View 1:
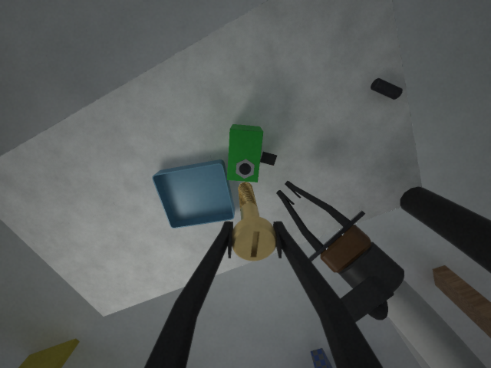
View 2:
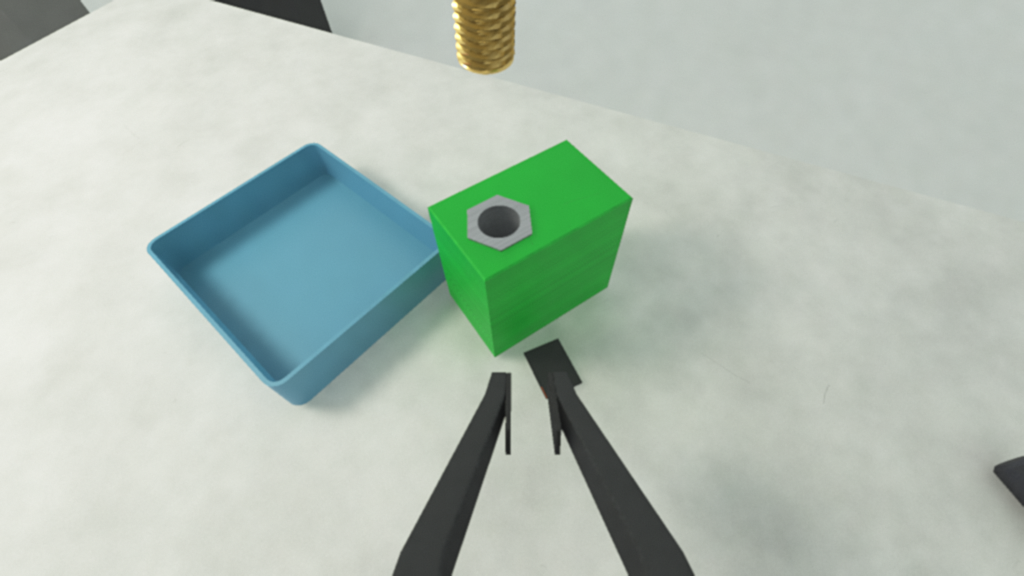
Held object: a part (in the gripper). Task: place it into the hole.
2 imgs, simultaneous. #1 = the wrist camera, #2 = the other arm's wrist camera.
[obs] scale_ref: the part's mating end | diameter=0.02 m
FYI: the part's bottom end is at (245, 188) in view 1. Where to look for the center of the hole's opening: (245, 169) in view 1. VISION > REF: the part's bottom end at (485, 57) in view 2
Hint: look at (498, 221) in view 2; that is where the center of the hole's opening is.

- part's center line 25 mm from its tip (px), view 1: (246, 195)
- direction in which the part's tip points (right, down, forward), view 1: [-0.07, -0.37, 0.93]
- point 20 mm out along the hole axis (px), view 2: (496, 192)
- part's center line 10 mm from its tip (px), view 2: (485, 28)
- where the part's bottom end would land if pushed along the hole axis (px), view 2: (497, 222)
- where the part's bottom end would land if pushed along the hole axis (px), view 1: (245, 169)
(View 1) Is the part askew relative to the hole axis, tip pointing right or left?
left
